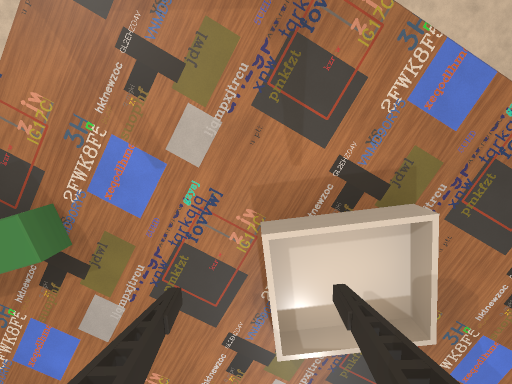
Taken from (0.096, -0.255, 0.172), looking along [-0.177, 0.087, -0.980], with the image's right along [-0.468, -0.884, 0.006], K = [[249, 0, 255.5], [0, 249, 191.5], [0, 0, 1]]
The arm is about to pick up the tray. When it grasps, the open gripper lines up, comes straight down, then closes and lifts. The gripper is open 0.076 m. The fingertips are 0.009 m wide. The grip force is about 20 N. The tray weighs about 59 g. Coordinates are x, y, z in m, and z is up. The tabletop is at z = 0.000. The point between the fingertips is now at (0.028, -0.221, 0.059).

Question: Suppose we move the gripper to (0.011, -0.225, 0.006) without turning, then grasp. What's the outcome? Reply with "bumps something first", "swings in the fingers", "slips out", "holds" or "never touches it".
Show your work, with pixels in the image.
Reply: Open fingertips: (219, 267) and (324, 265)
Their height above the table: 0.006 m
Way in: clear.
The fingers overlap it by 0.019 m from their tips.
Width at the pads: 0.004 m
Once gripped, the pads press on it head-on.
Weight: about 59 g
Center of mass: (344, 278), 0.055 m horizontally from the middle of where it's gripped
The pads can hold that.
Answer: holds
